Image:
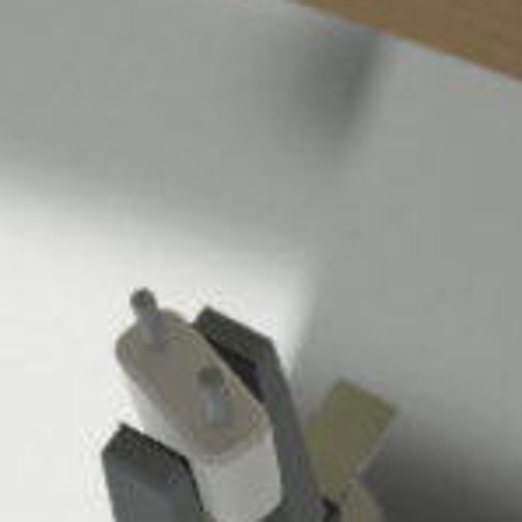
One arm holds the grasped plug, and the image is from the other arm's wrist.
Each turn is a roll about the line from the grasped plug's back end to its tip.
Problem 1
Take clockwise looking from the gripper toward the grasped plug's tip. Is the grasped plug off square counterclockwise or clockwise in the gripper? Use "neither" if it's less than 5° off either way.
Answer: Counterclockwise
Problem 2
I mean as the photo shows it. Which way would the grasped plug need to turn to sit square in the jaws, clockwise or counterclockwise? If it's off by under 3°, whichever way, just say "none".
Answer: Counterclockwise
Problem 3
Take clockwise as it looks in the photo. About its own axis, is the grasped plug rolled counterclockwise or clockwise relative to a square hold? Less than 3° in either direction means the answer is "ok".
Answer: Clockwise
